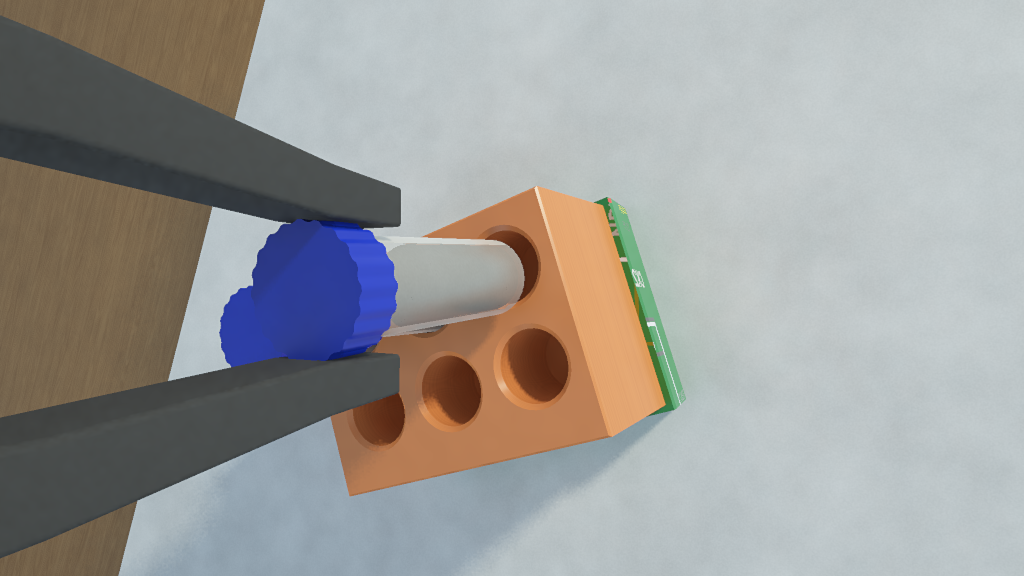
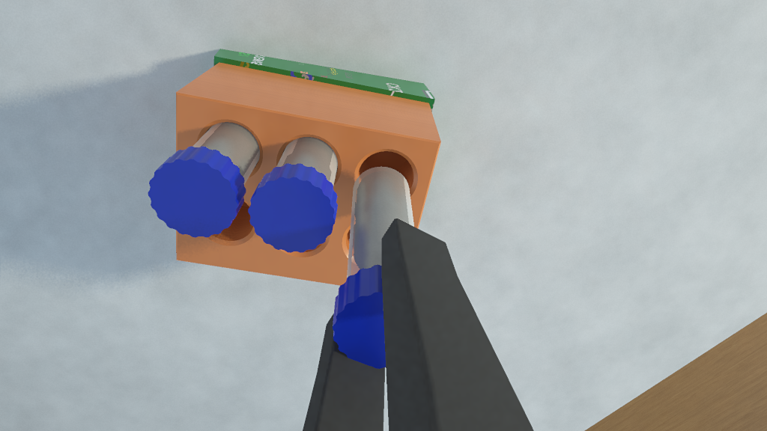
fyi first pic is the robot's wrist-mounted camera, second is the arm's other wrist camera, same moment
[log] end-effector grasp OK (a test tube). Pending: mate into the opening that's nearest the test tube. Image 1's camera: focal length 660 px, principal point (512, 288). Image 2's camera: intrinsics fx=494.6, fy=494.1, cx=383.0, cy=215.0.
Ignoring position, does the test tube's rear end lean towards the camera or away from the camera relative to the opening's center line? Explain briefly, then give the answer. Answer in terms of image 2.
Tip at (381, 191)
30 mm back along its center line: (382, 225)
If it were straight, that would be at (381, 221)
The difference has a component of 3.7 px away from the camera
At about 2.09 px/mm, that's 3.7 / 2.09 = 1.8 mm
Its rear end leans asin(1.8 / 30) = 3° that way, so its tip points towards the camera
Answer: Away
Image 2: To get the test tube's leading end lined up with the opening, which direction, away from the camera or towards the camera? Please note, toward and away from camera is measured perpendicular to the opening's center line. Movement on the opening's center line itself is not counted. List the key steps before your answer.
Image 2: tip at (381, 191), opening at (385, 179)
Image 1: tip at (491, 277), opening at (502, 267)
Let g be the gap along the axis, d the offset away from image 2's camera, and s the offset to the right in image 2
s ≈ -2.3 mm
In image 2 it looks 5.6 mm out along the axis: 0.41 g + 0.91 d + 0.01 s = 5.6
In image 1 it looks 3.7 mm out along the axis: 0.49 g - 0.47 d - 0.73 s = 3.7
Solving: g = 7.0 mm, d = 3.0 mm
Answer: Towards
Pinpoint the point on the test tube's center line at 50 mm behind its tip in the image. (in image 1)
(409, 283)
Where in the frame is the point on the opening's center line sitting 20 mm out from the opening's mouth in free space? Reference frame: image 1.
(473, 266)
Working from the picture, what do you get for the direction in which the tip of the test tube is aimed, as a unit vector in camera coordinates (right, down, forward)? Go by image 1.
[0.44, -0.05, 0.90]
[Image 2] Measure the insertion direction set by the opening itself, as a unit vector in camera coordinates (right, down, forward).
[0.00, -0.47, 0.88]
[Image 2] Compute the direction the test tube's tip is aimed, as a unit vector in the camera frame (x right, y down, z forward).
[-0.02, -0.52, 0.85]
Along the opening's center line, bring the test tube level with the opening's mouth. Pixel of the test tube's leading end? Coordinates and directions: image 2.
(381, 184)
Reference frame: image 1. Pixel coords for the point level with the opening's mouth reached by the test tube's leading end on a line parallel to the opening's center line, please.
(501, 277)
